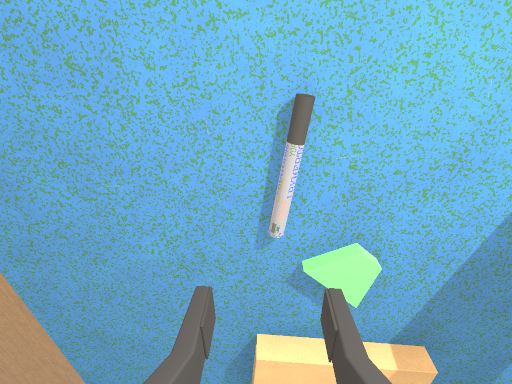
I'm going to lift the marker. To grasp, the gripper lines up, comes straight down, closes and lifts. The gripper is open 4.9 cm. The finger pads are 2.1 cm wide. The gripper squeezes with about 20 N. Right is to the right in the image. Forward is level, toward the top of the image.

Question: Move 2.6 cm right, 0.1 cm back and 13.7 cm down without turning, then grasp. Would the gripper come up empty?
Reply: Yes.
